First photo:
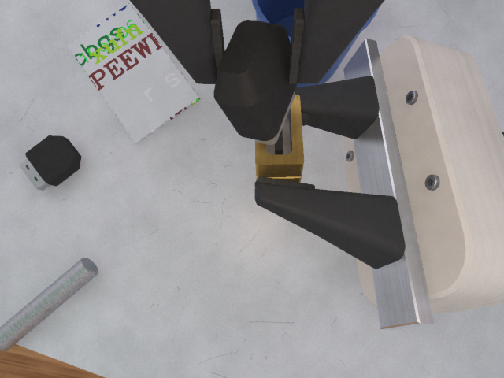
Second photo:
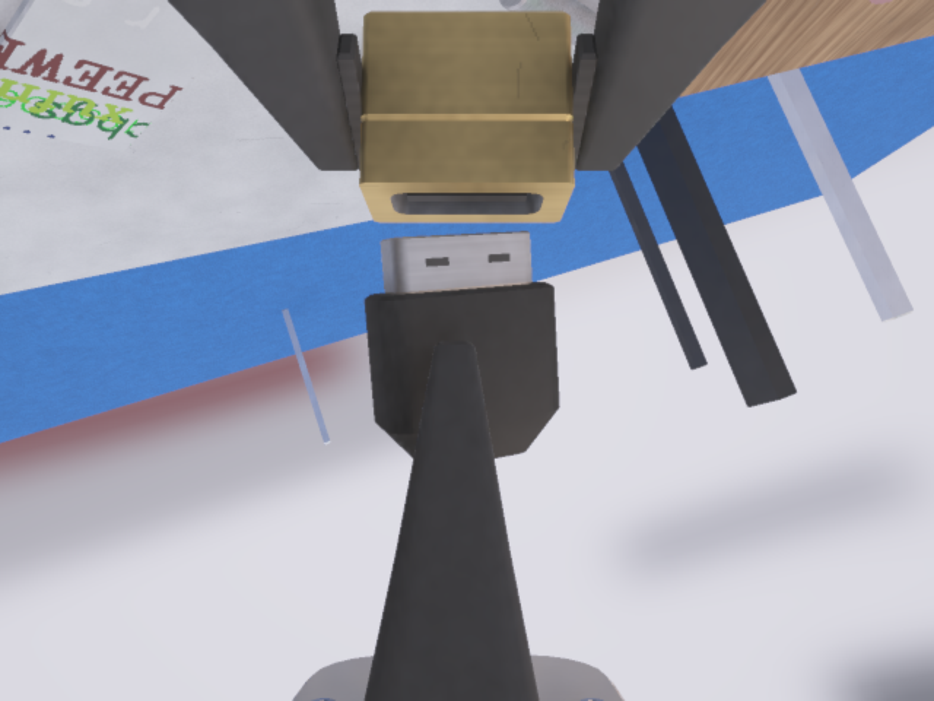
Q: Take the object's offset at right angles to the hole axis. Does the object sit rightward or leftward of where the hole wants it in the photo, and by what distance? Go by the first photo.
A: Leftward, 1 mm
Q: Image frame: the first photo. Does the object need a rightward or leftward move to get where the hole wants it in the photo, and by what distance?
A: Rightward, 1 mm
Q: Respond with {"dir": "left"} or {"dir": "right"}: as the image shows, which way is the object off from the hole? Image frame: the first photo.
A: {"dir": "left"}
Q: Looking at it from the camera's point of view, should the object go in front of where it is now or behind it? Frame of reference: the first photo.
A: front
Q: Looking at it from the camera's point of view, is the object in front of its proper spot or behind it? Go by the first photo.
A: behind
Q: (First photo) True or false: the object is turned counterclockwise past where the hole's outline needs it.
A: False
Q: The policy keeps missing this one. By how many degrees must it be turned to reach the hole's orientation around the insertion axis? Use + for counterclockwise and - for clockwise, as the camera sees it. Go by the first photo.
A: 22°
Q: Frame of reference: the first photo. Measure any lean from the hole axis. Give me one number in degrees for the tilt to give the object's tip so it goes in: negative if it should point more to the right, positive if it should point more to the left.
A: +15°
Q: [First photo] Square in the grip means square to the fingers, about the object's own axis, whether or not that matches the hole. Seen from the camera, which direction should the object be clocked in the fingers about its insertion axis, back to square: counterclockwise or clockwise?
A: counterclockwise
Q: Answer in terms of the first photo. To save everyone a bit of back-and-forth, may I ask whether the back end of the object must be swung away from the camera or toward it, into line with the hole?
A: Away
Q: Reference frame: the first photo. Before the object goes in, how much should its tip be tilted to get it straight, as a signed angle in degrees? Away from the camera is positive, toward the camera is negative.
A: -5°
